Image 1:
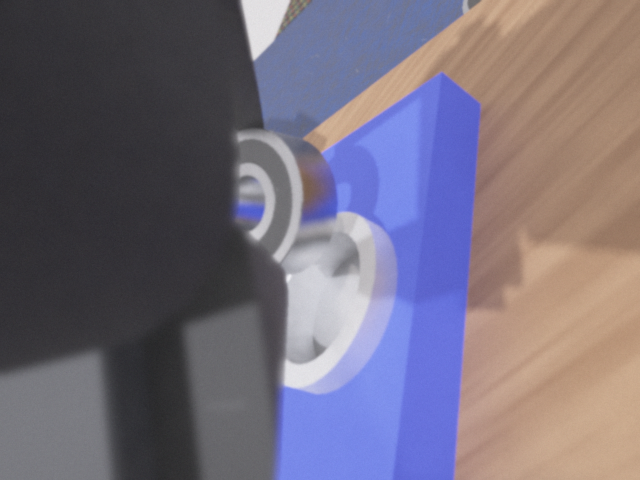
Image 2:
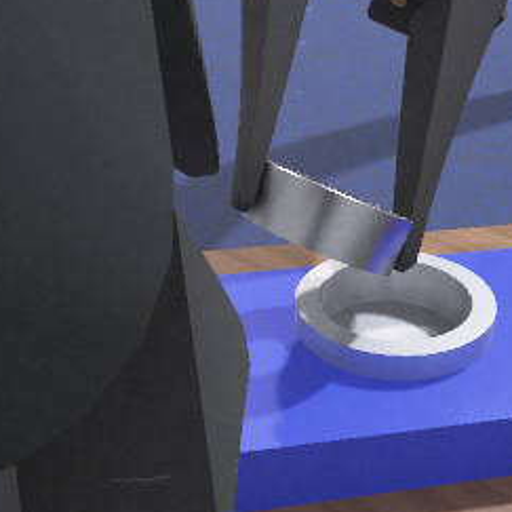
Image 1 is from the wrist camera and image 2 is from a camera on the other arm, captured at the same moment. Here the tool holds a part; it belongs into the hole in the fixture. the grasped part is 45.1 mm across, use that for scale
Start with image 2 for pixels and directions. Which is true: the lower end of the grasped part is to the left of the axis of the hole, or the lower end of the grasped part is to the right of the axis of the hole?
left
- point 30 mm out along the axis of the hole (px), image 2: [400, 204]
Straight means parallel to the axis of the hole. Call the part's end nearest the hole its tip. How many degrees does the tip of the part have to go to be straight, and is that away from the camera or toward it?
23°, away from the camera
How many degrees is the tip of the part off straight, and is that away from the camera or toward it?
23°, toward the camera
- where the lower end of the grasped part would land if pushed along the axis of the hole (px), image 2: [316, 301]
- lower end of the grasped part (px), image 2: [316, 243]
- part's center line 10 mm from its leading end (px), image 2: [330, 210]
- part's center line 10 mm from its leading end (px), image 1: [260, 204]
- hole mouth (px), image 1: [314, 294]
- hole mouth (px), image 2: [394, 296]
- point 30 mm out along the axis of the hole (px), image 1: [232, 261]
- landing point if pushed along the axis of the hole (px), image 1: [330, 229]
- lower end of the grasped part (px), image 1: [282, 206]
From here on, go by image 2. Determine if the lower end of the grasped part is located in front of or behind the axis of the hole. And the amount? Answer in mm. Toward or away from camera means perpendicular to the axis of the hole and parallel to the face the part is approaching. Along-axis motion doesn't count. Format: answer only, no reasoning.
in front, 5 mm
